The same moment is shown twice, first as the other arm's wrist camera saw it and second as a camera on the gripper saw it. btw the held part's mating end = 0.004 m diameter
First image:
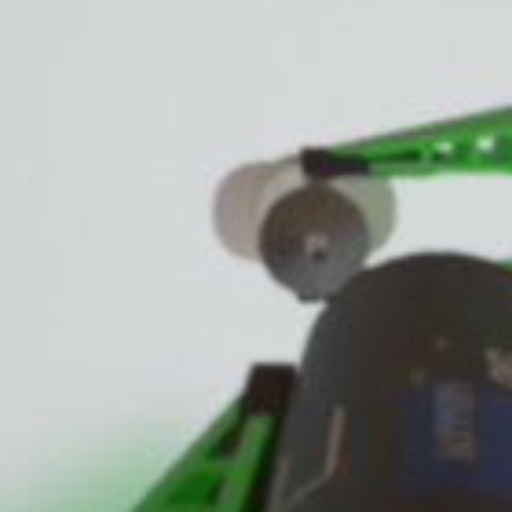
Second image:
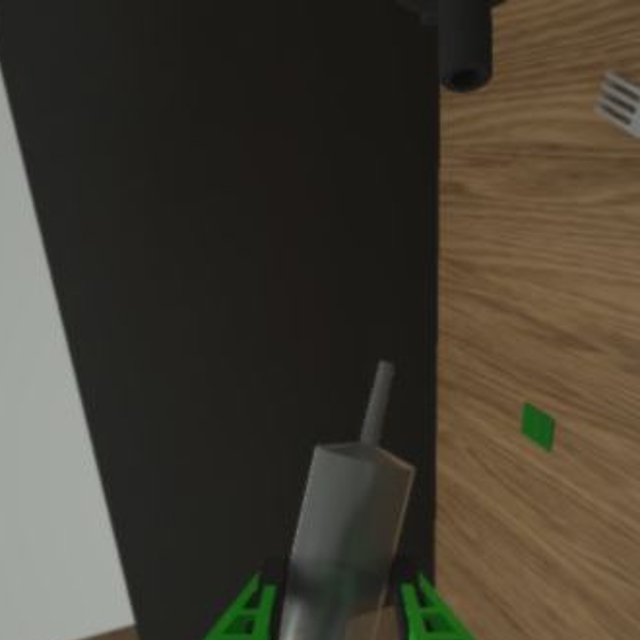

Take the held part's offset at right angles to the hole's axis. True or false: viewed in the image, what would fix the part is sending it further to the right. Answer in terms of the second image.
True
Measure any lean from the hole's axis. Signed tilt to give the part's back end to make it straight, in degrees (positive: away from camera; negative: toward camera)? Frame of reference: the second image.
-5°
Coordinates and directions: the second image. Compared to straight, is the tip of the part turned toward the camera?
Yes
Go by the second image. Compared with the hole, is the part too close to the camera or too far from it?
Too far
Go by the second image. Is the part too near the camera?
No
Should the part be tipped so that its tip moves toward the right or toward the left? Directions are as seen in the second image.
Its tip should move toward the left.
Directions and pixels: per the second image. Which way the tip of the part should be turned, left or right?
It should be turned to the left.
